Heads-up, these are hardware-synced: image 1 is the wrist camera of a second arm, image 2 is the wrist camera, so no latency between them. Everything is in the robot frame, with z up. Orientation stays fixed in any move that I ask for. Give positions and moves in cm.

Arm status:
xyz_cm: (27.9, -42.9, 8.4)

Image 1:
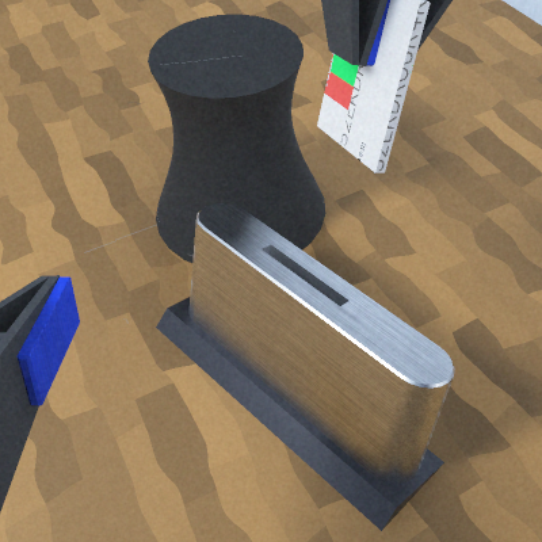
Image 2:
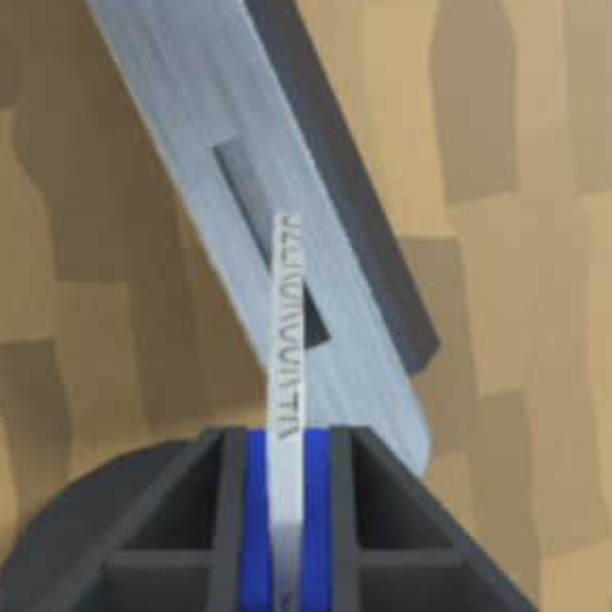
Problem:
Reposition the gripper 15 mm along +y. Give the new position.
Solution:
(27.9, -41.4, 8.4)
